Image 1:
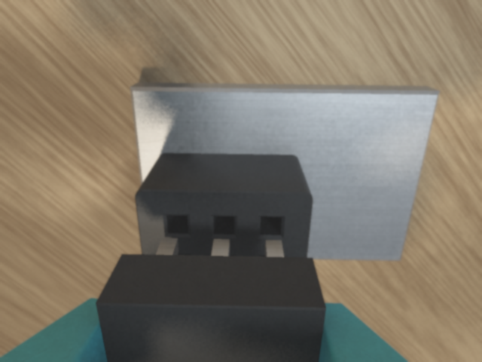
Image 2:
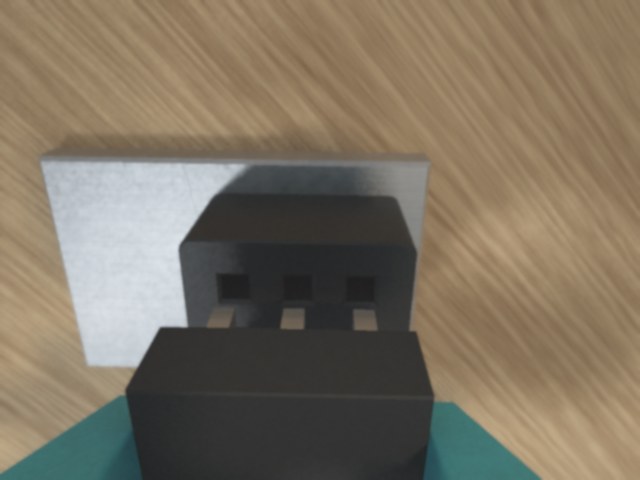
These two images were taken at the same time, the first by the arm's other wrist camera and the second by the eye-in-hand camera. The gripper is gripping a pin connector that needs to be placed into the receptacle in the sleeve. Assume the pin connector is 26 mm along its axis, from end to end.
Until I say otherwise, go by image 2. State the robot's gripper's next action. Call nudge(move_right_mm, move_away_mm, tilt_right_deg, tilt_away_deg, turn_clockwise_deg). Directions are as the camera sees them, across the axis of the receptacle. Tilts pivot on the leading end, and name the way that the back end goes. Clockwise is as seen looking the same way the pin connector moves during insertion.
nudge(0.0, -0.3, 0, 0, 0)
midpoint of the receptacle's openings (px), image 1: (224, 246)
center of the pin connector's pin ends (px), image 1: (222, 266)
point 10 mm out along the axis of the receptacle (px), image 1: (221, 270)
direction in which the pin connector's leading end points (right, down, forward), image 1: [0.02, -0.41, 0.91]
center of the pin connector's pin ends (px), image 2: (294, 345)
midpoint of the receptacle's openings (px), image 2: (297, 316)
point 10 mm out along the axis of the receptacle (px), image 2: (294, 348)
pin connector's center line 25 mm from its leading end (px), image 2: (282, 461)
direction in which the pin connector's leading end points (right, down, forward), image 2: [0.02, -0.41, 0.91]
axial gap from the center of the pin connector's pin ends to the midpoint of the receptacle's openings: 8.8 mm
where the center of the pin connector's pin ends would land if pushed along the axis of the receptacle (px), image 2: (297, 318)
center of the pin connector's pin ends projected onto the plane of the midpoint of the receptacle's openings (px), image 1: (224, 245)
